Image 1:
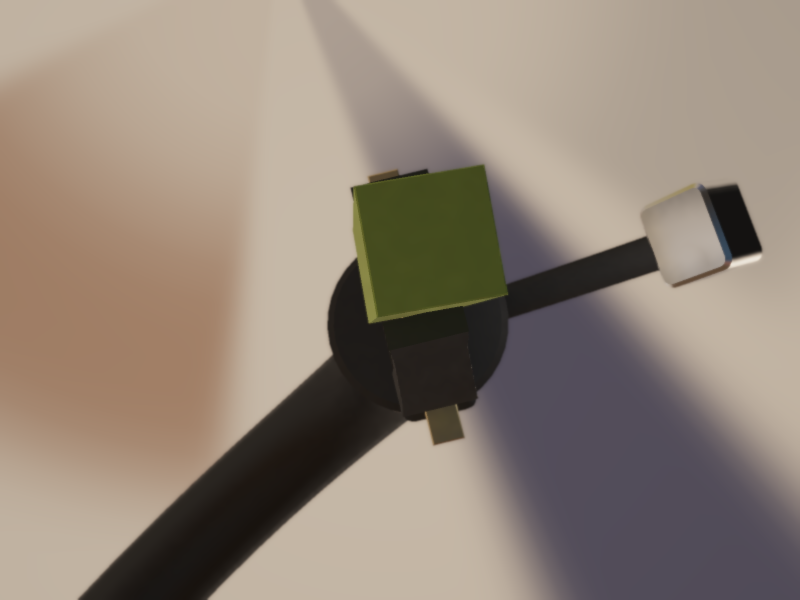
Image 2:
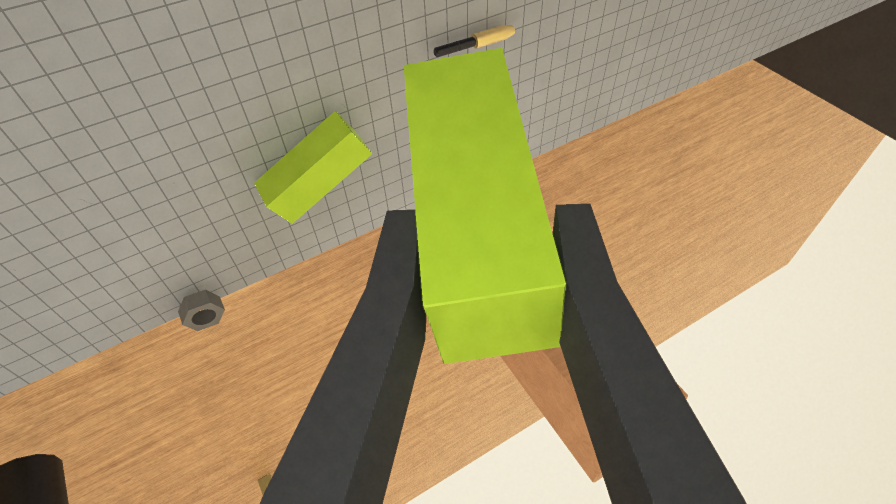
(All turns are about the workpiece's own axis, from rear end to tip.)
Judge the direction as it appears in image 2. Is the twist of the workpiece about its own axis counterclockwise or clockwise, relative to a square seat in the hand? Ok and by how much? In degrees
Counterclockwise, 3°
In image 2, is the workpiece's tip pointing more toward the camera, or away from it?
Away
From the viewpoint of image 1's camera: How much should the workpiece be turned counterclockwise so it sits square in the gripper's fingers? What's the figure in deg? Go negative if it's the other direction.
3
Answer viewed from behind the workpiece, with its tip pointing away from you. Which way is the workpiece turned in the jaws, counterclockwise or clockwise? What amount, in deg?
Counterclockwise, 3°
